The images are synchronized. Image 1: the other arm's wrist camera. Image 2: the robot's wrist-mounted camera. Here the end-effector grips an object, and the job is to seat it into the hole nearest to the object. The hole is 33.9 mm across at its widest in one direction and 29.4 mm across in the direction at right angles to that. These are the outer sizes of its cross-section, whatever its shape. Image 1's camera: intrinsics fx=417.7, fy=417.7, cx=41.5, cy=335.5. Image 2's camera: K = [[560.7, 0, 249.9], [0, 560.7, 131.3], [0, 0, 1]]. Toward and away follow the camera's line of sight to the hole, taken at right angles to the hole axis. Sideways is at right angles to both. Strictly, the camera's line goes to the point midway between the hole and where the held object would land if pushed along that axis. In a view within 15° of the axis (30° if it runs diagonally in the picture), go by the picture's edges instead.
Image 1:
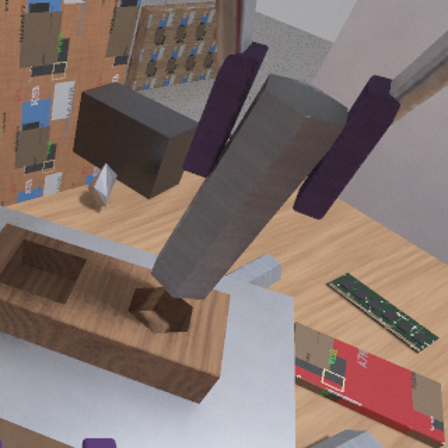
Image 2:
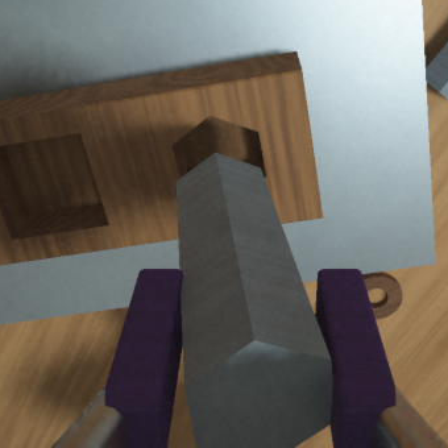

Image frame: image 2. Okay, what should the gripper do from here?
Tilt the object's rear end 8 degrees left, pivoting on its tip. Turn it 4 degrees counterclockwise, as seen from its rear end. Shift the object 2 mm left. Then push it straight in.
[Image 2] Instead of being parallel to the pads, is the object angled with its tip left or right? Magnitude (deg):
left, 8 degrees
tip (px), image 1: [180, 276]
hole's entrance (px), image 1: [160, 309]
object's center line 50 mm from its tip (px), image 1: [250, 178]
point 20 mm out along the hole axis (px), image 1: [174, 279]
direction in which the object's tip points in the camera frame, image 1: [-0.22, 0.56, 0.80]
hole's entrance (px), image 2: [219, 161]
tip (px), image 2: [221, 196]
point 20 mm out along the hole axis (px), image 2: [216, 190]
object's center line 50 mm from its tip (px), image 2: [243, 304]
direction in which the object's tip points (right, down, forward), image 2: [-0.14, -0.37, 0.92]
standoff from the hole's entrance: 23 mm
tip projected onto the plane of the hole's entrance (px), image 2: [224, 162]
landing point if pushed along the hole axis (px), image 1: [163, 311]
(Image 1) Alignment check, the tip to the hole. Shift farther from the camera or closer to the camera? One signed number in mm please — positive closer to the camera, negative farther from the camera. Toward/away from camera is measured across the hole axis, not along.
-1
